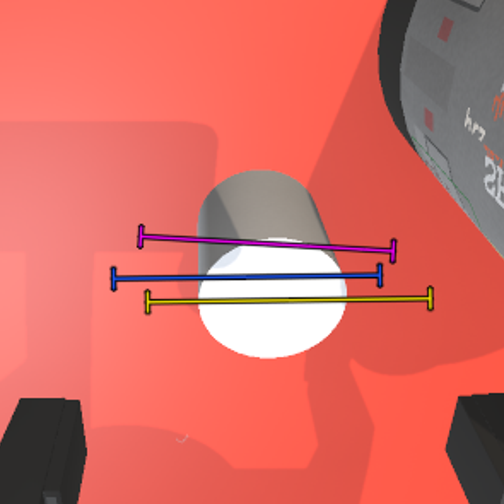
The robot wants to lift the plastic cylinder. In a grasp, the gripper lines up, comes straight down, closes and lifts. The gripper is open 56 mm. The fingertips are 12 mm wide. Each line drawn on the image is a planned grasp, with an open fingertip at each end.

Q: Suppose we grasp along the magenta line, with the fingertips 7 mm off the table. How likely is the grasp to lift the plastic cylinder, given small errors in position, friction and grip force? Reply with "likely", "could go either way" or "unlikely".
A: likely
